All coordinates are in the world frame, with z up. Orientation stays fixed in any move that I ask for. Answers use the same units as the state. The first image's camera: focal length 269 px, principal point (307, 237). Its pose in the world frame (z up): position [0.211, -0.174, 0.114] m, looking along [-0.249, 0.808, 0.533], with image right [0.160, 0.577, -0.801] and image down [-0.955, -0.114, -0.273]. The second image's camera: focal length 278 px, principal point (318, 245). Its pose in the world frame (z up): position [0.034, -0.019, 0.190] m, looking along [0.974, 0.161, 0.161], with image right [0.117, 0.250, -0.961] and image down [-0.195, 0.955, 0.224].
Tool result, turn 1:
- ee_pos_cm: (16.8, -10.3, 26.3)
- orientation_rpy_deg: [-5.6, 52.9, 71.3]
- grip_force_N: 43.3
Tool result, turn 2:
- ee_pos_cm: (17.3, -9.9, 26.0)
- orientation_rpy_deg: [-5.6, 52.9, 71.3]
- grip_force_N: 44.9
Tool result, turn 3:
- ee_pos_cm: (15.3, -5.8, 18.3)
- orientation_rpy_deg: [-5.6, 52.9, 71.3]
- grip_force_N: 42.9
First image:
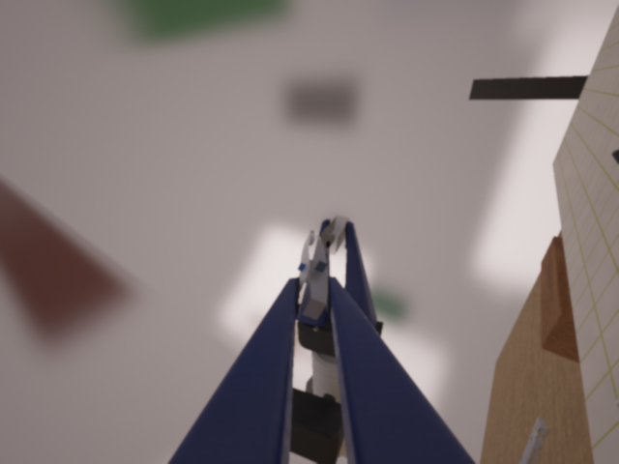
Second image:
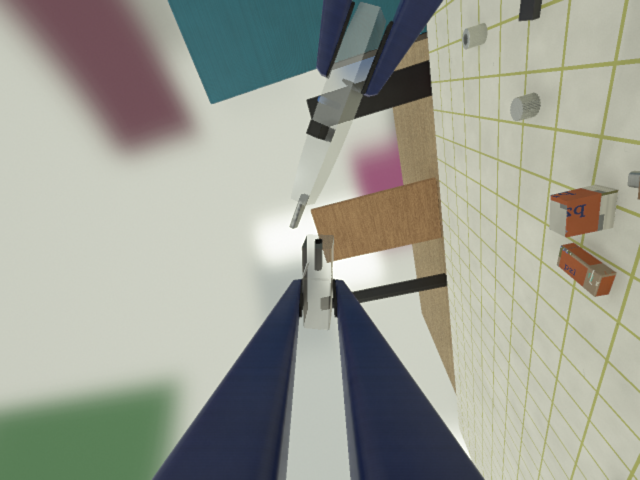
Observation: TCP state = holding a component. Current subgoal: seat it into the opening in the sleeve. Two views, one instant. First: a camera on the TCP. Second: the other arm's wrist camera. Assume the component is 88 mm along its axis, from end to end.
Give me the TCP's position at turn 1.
(16.8, -10.3, 26.3)
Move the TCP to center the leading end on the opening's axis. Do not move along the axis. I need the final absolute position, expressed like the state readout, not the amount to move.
(14.5, -5.3, 17.1)
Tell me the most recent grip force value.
42.9 N
